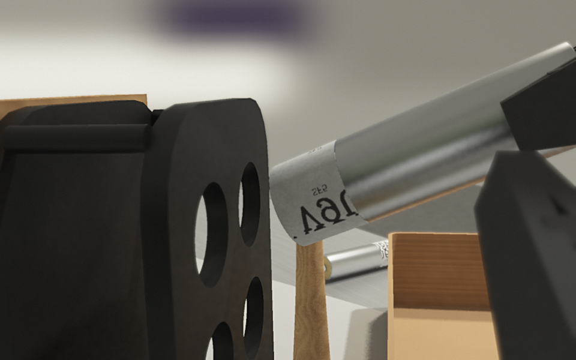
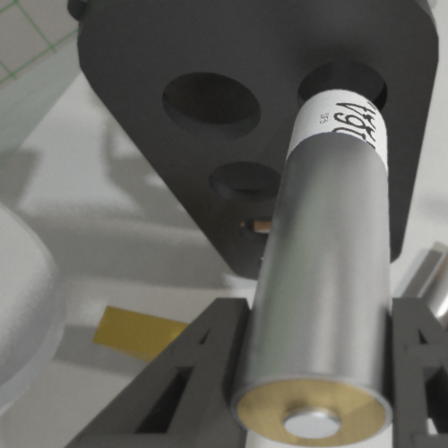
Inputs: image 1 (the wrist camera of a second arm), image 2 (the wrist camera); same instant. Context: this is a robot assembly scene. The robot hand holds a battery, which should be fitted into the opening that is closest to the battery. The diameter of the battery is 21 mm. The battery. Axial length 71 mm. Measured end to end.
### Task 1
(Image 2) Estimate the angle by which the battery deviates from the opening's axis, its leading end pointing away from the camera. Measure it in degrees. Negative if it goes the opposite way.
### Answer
+23
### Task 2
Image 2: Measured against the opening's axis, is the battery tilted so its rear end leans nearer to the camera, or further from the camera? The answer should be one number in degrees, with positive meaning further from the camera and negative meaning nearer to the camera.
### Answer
-23
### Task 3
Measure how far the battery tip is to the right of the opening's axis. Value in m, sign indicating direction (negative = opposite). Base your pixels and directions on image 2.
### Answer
-0.0016
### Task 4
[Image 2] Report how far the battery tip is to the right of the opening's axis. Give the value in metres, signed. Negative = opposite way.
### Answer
-0.0016
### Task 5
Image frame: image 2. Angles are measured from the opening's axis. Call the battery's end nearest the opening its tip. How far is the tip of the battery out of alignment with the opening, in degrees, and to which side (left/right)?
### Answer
6 degrees, right
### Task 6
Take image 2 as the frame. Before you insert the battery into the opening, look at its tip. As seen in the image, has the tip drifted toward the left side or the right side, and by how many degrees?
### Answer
The right side, 6 degrees
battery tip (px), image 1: (290, 205)
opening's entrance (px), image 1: (250, 204)
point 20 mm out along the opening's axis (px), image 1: (329, 205)
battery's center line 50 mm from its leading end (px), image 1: (490, 126)
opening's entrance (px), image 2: (342, 98)
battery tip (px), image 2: (340, 136)
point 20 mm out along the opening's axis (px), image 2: (352, 171)
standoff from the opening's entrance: 0.0105 m
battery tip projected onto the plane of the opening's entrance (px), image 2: (336, 98)
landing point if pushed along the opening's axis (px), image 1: (248, 205)
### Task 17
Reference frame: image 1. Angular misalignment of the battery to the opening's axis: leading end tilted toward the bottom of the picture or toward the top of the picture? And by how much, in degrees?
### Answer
down, 21 degrees
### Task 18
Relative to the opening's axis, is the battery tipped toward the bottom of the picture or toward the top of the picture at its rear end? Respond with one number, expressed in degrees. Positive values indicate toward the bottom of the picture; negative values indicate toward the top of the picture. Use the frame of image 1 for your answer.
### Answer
-21
